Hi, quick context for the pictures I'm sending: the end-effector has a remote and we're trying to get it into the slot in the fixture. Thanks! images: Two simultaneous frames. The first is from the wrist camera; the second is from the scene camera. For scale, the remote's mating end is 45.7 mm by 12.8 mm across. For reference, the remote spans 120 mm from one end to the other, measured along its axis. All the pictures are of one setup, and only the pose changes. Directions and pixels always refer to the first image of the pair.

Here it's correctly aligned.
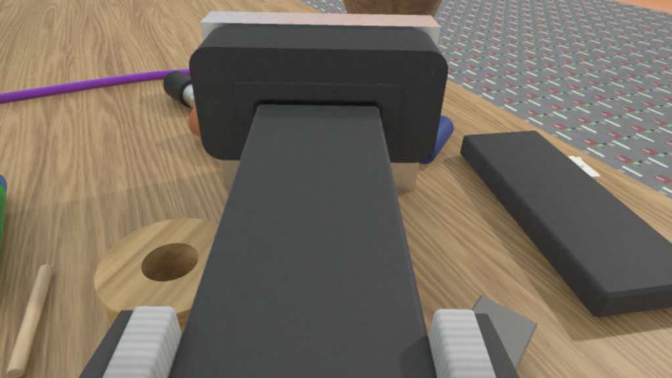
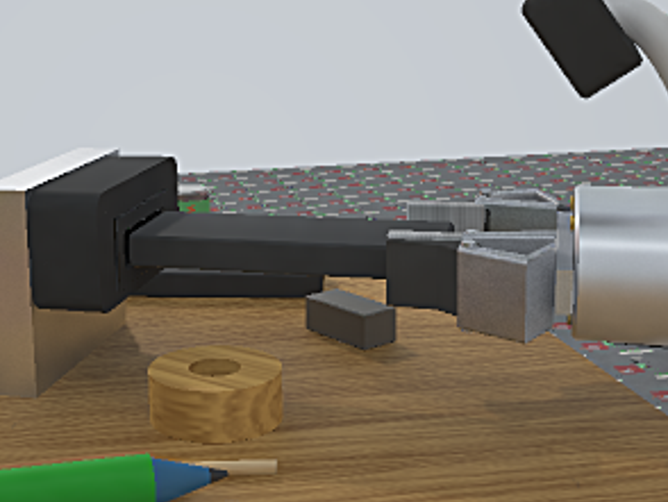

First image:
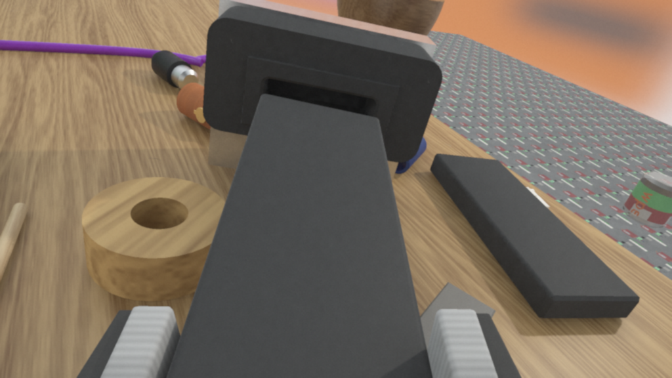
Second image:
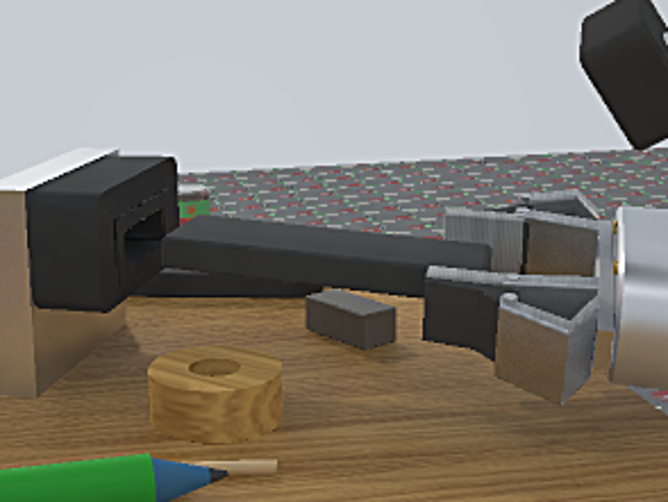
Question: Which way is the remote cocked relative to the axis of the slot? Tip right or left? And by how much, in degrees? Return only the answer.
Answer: Right, 1°
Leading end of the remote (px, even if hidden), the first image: (318, 119)

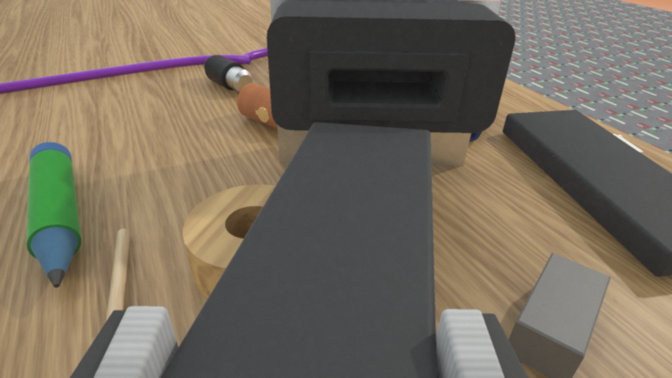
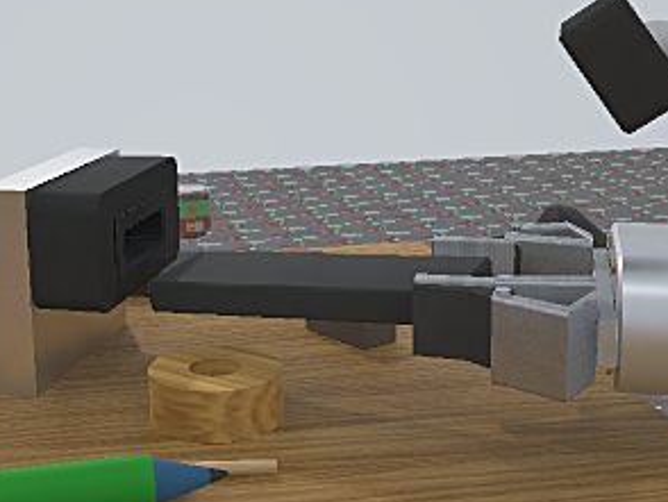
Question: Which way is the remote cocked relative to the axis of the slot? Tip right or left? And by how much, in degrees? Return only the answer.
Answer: Right, 9°
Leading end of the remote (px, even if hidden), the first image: (369, 140)
